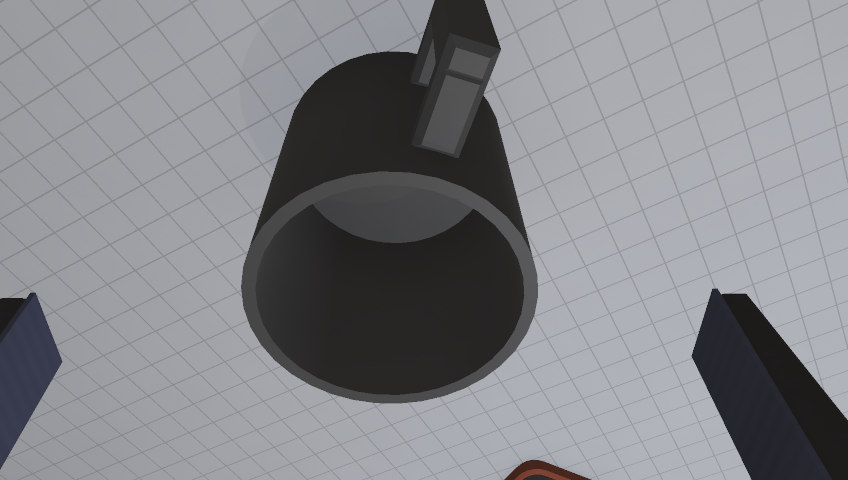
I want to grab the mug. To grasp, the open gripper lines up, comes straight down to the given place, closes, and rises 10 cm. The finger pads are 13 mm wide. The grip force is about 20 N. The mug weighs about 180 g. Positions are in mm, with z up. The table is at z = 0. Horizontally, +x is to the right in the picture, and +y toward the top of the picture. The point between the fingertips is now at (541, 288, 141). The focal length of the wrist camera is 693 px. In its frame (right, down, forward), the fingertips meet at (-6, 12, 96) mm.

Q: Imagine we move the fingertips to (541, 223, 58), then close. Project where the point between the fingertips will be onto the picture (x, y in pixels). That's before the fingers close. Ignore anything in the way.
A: (397, 304)

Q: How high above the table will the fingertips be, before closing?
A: 58 mm

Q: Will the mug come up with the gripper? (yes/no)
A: yes
